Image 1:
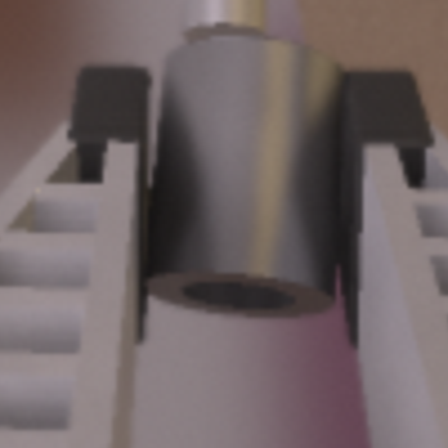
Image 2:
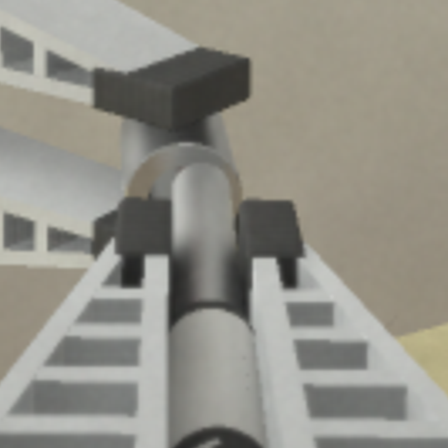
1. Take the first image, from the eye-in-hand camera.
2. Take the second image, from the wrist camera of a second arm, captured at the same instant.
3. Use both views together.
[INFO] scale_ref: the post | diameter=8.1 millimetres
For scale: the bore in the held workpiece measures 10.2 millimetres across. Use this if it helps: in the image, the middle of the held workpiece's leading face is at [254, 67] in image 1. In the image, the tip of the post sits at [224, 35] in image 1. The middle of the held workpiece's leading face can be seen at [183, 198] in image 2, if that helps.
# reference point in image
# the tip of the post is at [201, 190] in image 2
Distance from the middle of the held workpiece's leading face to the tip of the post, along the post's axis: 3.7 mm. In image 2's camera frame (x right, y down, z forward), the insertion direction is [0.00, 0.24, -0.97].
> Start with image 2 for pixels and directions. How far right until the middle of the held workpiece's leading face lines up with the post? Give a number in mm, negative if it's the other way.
2.6
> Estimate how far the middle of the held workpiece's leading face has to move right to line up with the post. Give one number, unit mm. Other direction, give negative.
2.6
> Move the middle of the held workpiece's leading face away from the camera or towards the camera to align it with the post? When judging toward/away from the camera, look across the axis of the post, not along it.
Towards
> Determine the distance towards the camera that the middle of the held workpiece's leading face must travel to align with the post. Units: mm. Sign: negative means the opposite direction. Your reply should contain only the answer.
2.7
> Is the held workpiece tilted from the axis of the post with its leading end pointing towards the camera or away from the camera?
Away
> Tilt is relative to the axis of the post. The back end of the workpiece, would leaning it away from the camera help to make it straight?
Yes
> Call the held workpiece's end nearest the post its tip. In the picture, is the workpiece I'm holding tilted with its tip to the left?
No
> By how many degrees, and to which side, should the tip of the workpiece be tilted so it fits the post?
4° to the left
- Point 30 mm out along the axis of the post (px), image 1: [222, 362]
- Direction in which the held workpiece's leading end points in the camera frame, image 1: [0.10, -0.88, 0.47]
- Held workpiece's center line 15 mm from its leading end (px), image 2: [175, 153]
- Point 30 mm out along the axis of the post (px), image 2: [197, 118]
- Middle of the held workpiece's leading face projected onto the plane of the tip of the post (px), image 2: [183, 208]
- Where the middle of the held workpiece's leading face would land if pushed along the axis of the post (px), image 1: [254, 28]
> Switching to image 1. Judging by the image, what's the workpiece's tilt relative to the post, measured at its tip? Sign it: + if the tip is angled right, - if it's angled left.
4°
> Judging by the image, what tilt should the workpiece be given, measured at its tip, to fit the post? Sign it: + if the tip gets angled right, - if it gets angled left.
-4°
